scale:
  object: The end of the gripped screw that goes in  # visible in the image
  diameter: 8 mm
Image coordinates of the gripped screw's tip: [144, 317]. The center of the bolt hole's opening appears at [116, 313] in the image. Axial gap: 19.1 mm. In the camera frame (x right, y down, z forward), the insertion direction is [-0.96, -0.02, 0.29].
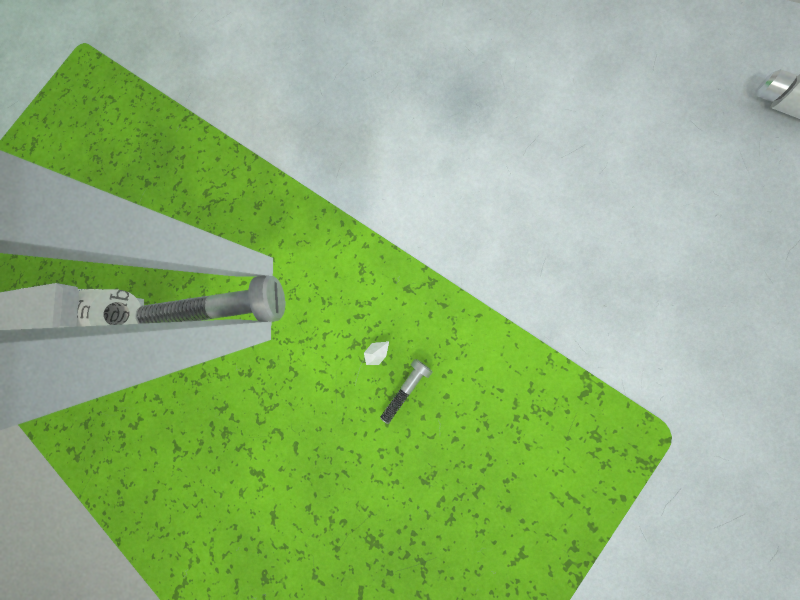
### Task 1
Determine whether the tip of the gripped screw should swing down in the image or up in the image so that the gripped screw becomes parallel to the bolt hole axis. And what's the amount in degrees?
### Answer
Up, 11 degrees
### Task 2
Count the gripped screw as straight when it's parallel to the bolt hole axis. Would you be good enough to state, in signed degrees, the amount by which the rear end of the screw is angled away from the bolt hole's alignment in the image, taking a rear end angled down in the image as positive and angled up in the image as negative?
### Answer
-11°
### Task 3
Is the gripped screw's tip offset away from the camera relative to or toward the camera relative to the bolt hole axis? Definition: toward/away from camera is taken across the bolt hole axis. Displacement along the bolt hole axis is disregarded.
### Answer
Toward
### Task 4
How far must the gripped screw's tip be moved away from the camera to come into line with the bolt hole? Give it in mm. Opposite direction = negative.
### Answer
3.9
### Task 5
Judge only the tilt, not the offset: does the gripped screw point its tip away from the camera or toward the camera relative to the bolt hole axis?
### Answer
Toward
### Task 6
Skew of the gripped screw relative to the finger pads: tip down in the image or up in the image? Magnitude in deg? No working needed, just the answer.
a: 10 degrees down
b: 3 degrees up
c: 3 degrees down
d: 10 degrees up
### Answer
a
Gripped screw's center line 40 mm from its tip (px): [259, 300]
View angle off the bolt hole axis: 33 degrees
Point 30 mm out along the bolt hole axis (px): [180, 317]
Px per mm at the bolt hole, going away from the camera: 3.0
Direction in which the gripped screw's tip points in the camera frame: [-0.99, 0.14, 0.06]
